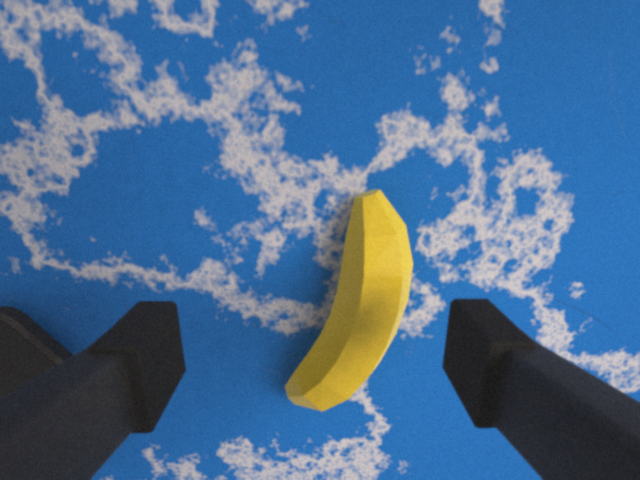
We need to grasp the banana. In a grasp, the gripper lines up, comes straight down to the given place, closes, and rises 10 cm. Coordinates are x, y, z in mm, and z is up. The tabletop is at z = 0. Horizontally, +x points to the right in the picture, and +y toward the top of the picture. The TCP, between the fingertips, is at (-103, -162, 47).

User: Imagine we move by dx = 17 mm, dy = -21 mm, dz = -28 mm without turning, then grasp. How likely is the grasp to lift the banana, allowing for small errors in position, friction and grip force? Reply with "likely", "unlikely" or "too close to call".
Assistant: too close to call

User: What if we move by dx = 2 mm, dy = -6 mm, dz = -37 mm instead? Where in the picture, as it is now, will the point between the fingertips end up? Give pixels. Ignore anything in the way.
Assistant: (318, 296)

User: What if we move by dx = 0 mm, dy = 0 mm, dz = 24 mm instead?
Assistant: (315, 401)
